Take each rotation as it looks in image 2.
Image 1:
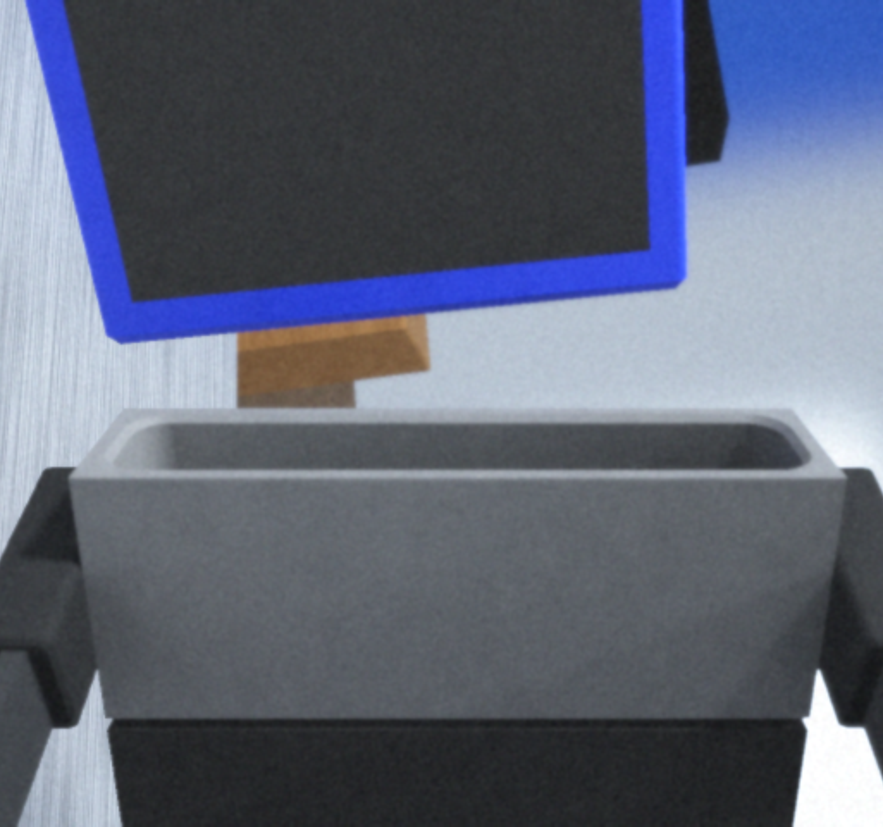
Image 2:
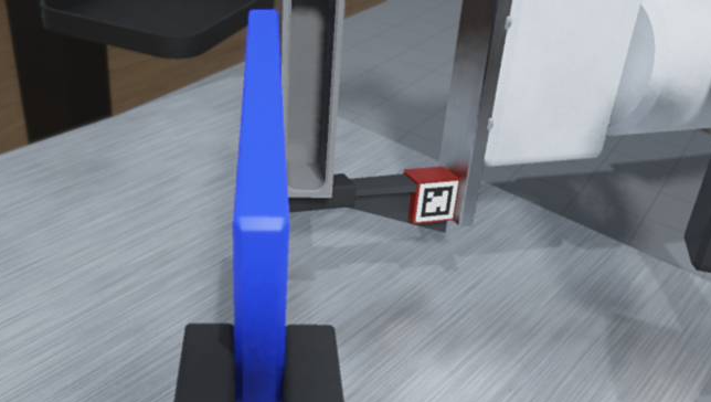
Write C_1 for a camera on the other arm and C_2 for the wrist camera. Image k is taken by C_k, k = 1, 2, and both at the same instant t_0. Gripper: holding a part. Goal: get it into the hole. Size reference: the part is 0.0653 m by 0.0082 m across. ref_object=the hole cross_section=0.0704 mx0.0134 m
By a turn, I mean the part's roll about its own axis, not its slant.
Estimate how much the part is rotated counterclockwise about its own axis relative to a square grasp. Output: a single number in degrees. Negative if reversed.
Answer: 0
